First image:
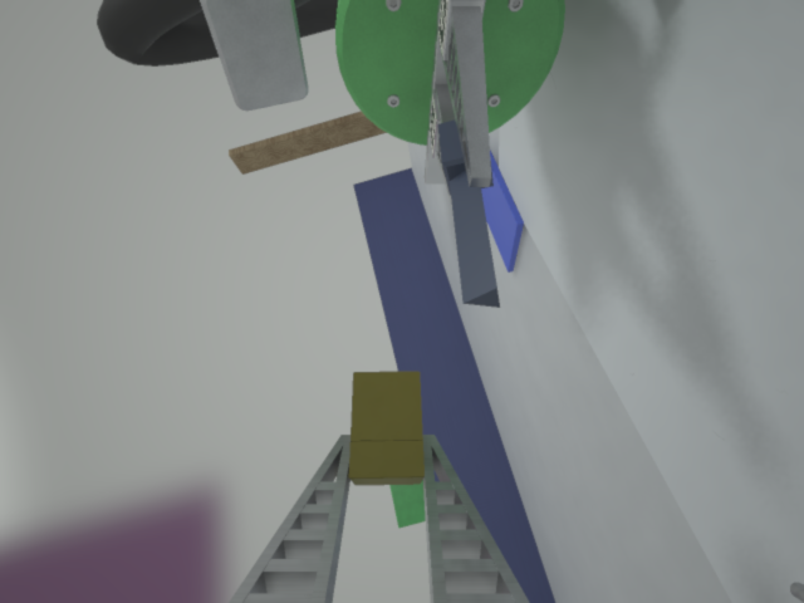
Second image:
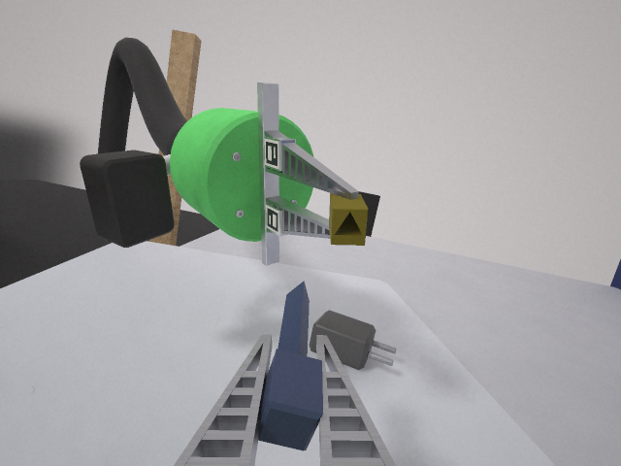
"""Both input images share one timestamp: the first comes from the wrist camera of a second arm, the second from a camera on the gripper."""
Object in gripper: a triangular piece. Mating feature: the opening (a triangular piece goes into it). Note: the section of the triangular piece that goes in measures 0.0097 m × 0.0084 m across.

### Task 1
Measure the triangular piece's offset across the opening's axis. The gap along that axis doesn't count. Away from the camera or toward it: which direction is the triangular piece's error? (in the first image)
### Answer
Toward the camera.

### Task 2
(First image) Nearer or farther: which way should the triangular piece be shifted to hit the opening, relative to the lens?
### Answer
Farther

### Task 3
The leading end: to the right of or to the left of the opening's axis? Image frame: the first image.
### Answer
Right

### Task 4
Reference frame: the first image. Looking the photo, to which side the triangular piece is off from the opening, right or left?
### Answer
Right

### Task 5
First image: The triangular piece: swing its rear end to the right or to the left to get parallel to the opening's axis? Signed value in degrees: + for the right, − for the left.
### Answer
0.0

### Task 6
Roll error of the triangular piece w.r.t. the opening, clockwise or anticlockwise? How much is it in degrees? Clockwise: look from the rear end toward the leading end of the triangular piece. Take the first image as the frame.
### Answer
Clockwise, 16.7°
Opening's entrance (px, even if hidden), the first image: (387, 380)
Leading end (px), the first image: (486, 300)
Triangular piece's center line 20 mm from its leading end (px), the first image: (477, 232)
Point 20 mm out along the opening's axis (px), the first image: (386, 312)
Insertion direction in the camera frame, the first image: [0.02, 0.87, -0.50]
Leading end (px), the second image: (300, 292)
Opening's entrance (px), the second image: (349, 227)
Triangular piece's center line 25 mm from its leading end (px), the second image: (296, 333)
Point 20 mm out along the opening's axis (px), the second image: (354, 247)
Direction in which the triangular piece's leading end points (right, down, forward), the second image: [0.02, -0.37, 0.93]
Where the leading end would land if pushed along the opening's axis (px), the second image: (301, 276)
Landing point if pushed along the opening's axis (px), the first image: (494, 349)

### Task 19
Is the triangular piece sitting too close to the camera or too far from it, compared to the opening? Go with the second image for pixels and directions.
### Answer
Too far

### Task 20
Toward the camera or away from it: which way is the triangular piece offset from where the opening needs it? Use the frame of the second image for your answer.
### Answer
Away
